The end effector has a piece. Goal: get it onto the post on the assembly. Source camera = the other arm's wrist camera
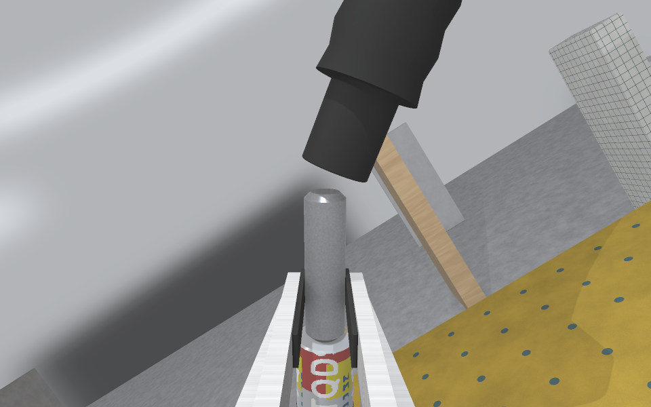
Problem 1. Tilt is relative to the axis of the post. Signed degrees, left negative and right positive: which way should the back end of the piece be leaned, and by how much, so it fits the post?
-21°
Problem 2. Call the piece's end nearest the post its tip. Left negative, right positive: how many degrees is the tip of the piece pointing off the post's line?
-21°
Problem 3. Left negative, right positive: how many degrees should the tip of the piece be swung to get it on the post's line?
21°
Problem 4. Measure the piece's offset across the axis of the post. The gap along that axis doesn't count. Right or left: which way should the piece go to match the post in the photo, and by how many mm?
Left, 3 mm
